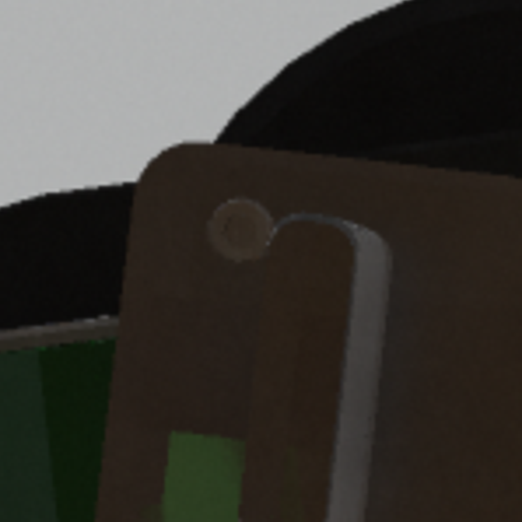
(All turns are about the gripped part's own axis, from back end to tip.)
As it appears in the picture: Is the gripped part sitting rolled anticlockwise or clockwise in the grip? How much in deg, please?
clockwise, 14°
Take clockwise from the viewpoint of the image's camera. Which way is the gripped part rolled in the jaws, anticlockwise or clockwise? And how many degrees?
clockwise, 14°
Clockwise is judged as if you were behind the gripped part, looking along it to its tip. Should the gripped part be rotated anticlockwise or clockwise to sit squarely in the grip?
clockwise
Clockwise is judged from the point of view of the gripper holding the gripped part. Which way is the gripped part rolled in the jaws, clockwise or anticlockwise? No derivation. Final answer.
anticlockwise
